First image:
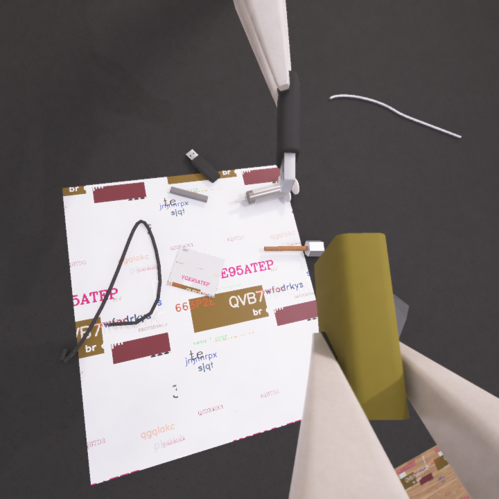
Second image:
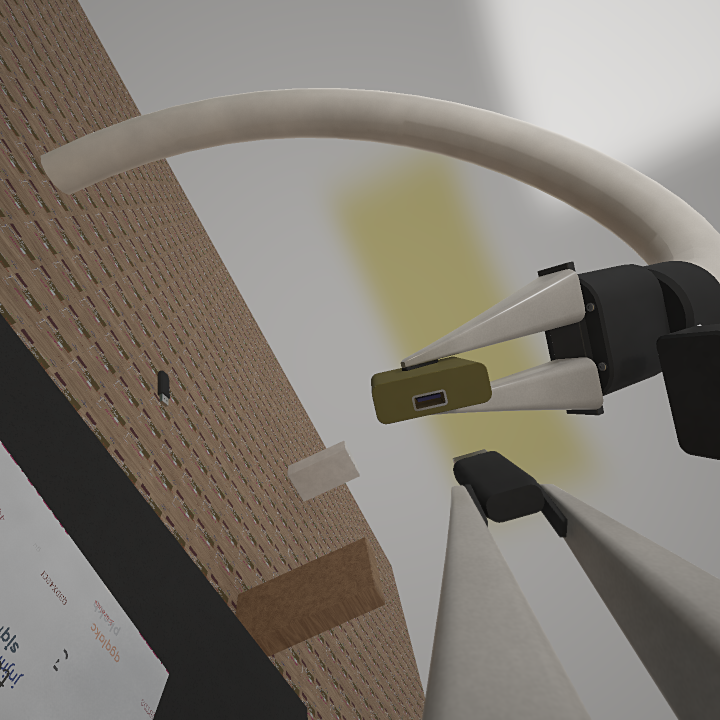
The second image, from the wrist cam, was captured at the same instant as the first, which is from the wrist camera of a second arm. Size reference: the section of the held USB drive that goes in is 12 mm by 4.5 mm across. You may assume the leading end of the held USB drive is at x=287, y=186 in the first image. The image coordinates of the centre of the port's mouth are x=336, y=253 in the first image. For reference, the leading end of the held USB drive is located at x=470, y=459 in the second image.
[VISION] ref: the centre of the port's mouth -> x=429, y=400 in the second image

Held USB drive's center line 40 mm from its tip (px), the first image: x=287, y=103
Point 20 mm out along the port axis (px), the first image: x=332, y=207
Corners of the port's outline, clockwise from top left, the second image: x=413, y=397, x=443, y=391, x=445, y=402, x=416, y=409
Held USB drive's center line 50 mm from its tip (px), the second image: x=514, y=502
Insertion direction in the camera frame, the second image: [0.02, -0.05, 1.00]
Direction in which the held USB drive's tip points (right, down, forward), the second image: [0.02, 0.00, 1.00]
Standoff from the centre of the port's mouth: 26.7 mm
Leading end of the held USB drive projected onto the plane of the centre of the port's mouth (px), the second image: x=456, y=442
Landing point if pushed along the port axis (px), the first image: x=290, y=249
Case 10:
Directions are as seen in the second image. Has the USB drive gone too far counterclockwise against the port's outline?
Yes
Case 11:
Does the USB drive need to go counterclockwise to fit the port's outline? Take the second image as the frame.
No
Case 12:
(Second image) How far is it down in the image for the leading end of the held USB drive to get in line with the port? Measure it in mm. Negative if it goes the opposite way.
-17.4
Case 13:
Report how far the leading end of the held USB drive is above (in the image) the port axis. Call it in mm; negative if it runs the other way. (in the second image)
-17.4
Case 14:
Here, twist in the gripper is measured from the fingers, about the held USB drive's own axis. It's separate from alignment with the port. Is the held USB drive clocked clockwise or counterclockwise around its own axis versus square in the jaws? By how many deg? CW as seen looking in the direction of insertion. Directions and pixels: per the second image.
Counterclockwise, 15 degrees
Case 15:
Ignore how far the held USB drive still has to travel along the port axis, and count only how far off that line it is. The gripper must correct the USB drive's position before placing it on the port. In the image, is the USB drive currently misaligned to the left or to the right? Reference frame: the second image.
To the right
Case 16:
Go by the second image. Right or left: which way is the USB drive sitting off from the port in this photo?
right
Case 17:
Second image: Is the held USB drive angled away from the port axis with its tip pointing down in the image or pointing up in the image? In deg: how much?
Down, 3 degrees
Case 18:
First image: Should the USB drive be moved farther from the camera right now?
Yes
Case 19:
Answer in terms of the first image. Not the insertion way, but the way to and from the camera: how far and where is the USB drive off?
10.2 mm too close to the camera
